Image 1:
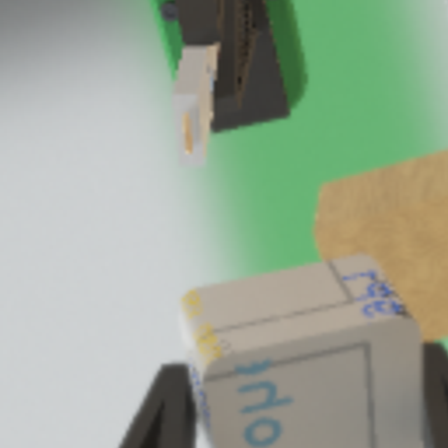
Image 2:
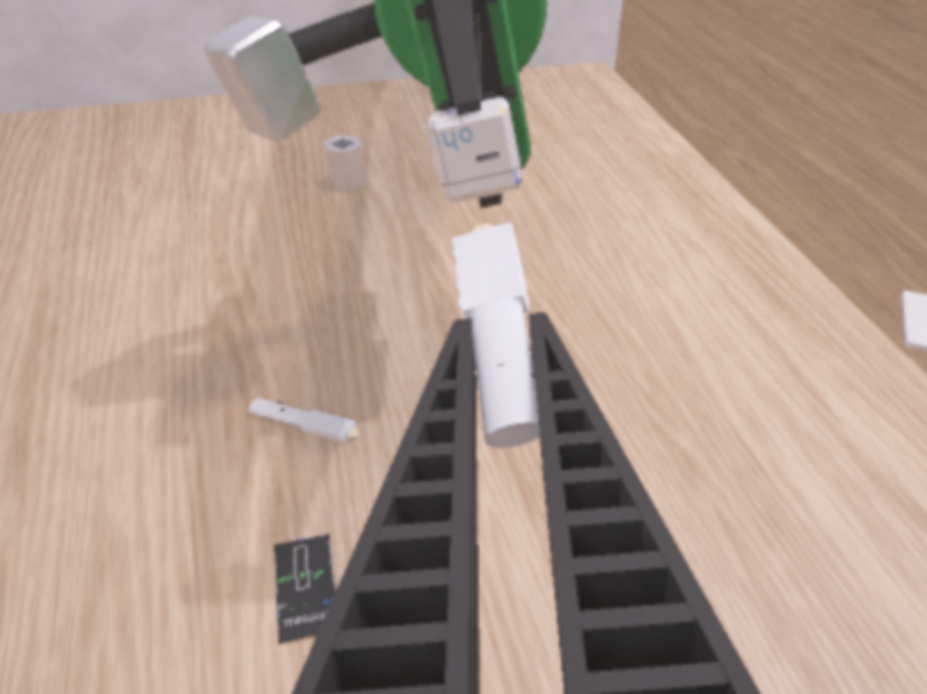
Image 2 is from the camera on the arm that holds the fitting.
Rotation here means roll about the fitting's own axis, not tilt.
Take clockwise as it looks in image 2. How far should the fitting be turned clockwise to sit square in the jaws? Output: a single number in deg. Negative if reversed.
9
